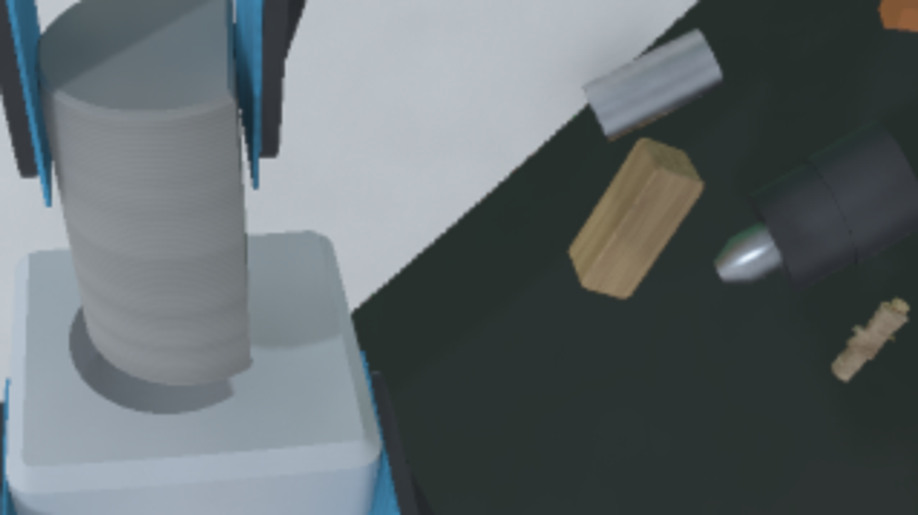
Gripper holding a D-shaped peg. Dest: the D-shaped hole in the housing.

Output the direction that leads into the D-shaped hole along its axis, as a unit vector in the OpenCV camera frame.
[0.03, 0.76, 0.65]
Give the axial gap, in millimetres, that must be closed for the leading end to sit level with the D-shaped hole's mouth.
9.4 mm
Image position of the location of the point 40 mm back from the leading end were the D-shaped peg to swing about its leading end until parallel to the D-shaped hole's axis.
(177, 37)
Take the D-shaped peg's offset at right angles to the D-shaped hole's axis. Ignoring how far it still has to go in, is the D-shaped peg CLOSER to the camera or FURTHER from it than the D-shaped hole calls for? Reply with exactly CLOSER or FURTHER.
CLOSER
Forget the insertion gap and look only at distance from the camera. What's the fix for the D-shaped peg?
Move it away from the camera.
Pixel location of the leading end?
(189, 307)
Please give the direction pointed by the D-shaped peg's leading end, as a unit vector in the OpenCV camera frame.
[0.08, 0.76, 0.65]
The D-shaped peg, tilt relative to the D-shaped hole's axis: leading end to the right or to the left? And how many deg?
Right, 3 degrees
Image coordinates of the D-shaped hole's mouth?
(169, 334)
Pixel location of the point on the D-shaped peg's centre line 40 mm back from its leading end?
(159, 38)
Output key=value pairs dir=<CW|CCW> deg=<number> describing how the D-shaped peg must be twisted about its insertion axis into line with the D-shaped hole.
dir=CCW deg=5
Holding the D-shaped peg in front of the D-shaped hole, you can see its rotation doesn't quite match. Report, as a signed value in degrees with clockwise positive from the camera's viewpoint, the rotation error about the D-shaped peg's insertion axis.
+5 degrees
